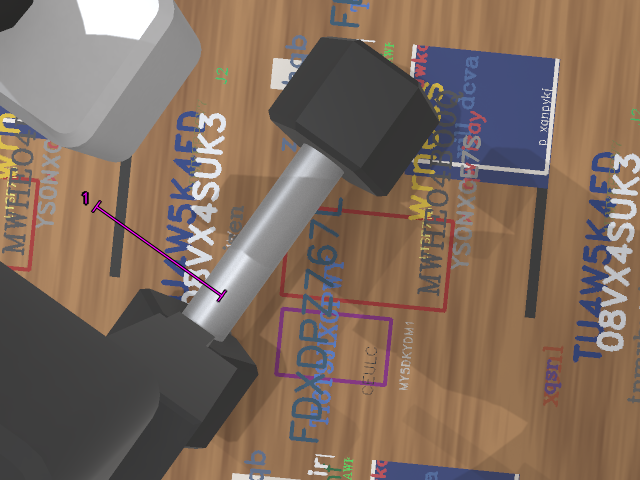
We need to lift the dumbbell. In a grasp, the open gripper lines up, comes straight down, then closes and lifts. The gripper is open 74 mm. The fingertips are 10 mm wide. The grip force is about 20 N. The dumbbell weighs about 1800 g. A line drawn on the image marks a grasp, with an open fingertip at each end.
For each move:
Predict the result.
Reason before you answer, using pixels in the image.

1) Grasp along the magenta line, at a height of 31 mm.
Open fingertips: (96, 206) and (221, 295)
Way in: a finger hits the dumbbell at (225, 294).
Answer: A finger hits the dumbbell on the way in.
